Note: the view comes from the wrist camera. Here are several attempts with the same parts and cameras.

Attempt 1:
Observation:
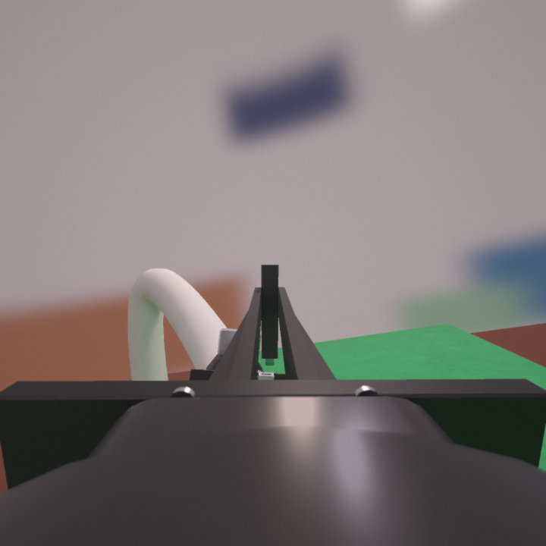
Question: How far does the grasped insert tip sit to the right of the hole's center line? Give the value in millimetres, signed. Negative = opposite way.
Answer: 2
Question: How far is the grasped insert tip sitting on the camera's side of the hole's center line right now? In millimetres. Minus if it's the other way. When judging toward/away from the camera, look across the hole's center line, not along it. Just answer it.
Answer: 2
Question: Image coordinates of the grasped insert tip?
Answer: (269, 364)
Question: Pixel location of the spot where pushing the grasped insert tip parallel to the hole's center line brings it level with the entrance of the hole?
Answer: (269, 375)

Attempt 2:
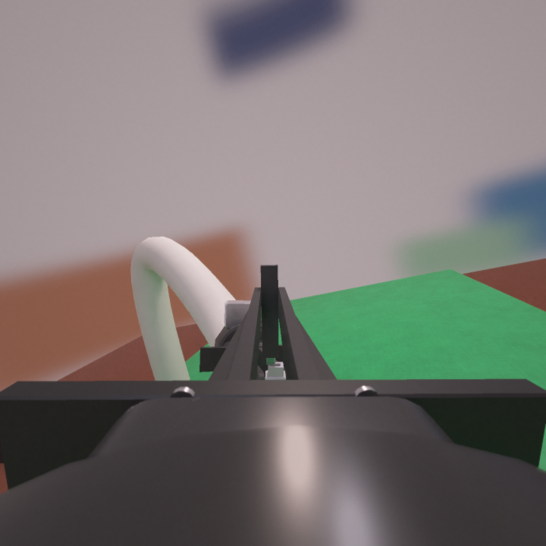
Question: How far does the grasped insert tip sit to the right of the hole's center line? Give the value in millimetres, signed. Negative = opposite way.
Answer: -3
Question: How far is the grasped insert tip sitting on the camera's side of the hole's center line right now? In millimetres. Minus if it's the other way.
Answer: 0
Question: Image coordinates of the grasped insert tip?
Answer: (270, 364)
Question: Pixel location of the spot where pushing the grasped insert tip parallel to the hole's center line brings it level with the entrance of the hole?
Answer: (270, 364)

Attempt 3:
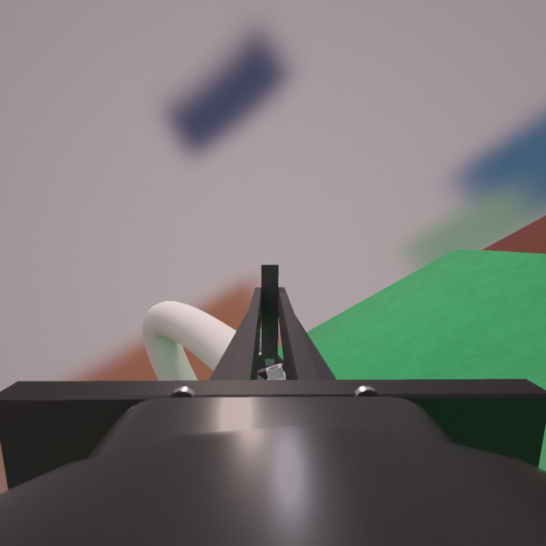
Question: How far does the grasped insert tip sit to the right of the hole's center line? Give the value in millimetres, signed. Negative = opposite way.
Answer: -2
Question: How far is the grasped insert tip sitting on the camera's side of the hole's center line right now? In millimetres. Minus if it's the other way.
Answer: -1
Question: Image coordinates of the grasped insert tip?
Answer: (269, 364)
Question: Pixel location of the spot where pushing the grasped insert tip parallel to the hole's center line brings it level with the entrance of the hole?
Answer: (270, 368)

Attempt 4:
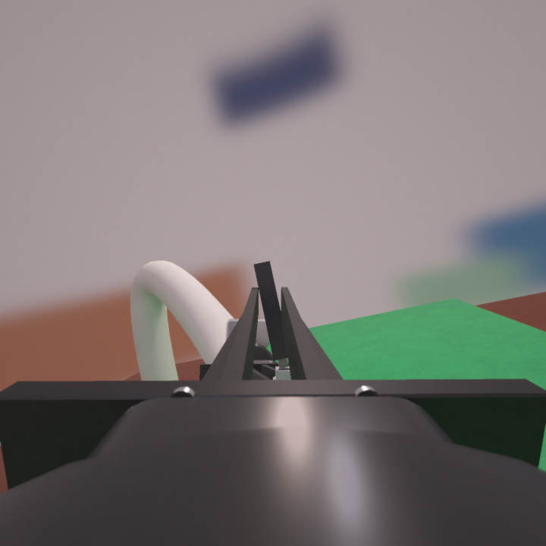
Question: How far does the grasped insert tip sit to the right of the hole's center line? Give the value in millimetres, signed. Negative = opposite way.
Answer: 0
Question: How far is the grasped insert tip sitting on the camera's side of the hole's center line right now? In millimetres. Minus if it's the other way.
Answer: 0
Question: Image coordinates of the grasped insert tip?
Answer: (284, 367)
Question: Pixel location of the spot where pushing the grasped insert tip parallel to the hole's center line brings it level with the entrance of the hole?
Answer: (284, 369)
